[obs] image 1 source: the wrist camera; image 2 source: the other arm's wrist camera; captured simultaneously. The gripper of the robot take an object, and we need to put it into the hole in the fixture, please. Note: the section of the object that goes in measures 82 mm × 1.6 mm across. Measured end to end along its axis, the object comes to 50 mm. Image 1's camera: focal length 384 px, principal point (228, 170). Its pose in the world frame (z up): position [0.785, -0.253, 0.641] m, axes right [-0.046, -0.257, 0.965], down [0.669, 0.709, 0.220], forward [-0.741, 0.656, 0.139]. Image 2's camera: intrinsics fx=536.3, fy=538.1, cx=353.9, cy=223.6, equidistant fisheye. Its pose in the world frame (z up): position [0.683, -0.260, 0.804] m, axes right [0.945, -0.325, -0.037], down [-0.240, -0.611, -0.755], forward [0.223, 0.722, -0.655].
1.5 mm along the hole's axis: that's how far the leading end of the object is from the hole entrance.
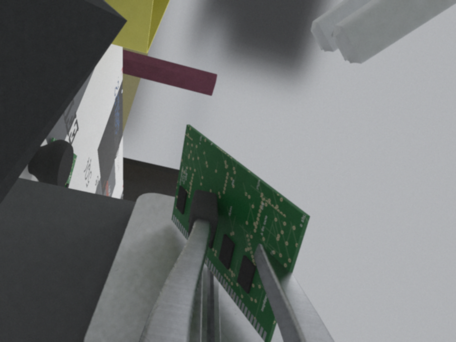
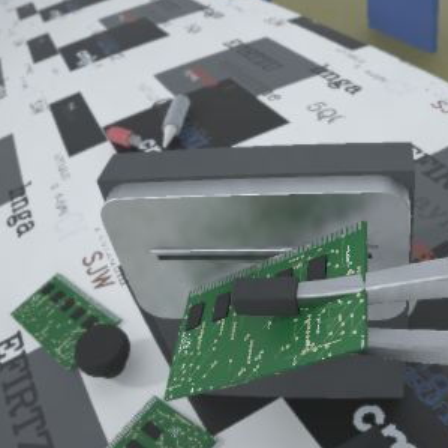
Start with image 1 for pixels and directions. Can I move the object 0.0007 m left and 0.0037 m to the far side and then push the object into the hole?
Not yet. Tilt the object's back end 4° right, pivoting on its leading end. Roll it 28° clockwise, as seen from its back end. Then make that move, and guide it straight in.
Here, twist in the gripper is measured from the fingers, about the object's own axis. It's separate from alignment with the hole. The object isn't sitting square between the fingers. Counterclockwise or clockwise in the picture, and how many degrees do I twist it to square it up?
Clockwise, 28°
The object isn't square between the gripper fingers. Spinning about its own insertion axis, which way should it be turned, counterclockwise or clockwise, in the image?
clockwise
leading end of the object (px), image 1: (211, 270)
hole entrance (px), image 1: (210, 267)
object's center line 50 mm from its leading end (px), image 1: (235, 160)
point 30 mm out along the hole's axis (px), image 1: (228, 207)
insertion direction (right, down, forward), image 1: [-0.26, 0.90, 0.36]
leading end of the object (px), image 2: (269, 259)
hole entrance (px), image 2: (260, 257)
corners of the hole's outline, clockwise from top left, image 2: (158, 255), (369, 253), (369, 258), (160, 260)
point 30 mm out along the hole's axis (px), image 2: (248, 319)
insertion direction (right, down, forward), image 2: [0.02, -0.66, 0.75]
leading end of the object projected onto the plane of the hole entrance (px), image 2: (270, 257)
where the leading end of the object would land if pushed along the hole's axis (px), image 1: (210, 272)
